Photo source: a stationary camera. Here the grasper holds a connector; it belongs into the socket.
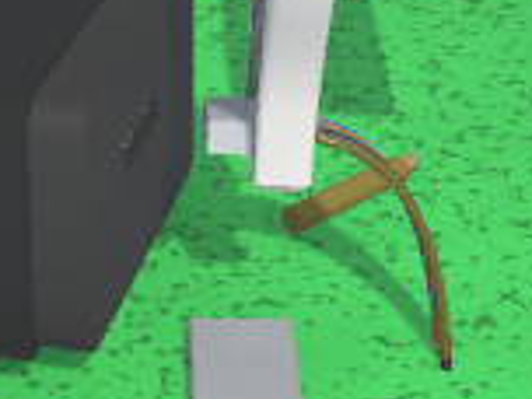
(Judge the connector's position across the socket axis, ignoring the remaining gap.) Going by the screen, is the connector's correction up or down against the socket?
The correction is down on the screen.
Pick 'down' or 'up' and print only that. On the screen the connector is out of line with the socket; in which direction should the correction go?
down
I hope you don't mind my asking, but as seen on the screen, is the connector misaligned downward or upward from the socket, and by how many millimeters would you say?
Upward, 2.7 mm
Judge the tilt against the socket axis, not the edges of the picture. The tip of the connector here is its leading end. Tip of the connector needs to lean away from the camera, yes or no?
Yes
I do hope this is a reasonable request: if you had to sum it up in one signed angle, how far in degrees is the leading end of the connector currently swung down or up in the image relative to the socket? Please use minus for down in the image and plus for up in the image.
-3.2°
